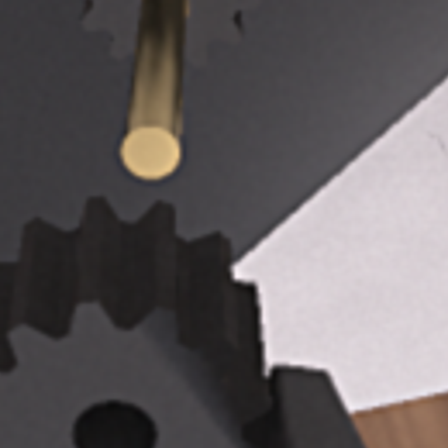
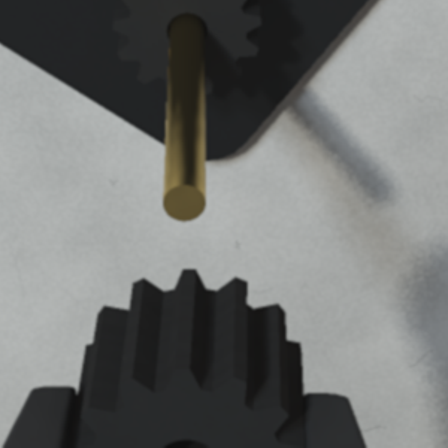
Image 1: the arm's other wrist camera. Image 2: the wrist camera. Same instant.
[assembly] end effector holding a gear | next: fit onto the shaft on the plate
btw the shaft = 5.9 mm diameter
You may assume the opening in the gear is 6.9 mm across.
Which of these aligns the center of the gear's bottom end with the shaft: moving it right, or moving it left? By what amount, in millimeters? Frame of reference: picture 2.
1.4 mm left
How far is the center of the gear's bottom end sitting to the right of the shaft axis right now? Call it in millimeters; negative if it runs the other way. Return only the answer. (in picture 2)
1.4
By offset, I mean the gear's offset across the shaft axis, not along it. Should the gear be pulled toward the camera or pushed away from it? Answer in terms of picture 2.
pushed
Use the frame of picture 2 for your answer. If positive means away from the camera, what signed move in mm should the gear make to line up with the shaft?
+0.8 mm
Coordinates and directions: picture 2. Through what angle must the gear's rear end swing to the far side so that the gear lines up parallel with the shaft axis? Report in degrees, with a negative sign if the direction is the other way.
0.8
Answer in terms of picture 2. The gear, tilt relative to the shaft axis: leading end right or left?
right
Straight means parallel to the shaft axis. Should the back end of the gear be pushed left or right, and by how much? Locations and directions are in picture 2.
Right, 2.1°
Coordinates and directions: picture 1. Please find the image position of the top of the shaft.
(150, 152)
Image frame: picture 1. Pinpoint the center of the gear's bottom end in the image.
(119, 321)
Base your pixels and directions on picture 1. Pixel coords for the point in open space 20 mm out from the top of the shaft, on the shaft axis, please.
(142, 245)
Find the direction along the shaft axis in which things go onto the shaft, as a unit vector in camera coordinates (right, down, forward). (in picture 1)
[0.06, -0.55, 0.83]
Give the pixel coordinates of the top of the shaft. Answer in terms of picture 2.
(184, 203)
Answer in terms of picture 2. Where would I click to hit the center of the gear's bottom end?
(193, 359)
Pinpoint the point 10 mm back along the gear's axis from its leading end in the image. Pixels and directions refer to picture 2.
(189, 420)
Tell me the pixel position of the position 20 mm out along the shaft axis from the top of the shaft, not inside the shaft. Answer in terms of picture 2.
(182, 296)
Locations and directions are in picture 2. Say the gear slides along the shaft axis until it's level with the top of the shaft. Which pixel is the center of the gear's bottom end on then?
(194, 198)
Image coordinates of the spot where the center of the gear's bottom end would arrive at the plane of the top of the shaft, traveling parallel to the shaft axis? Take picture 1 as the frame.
(136, 157)
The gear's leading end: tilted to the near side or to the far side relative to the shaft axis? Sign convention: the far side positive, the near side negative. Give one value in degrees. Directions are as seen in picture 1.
-0.9
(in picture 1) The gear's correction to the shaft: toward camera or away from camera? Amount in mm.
Toward camera, 0.7 mm.
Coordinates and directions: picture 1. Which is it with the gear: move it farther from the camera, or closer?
Move it closer to the camera, 0.7 mm.
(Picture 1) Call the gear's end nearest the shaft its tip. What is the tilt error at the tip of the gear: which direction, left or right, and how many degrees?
Left, 2.0°
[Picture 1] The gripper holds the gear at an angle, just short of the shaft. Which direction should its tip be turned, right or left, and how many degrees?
Right, 2.0 degrees
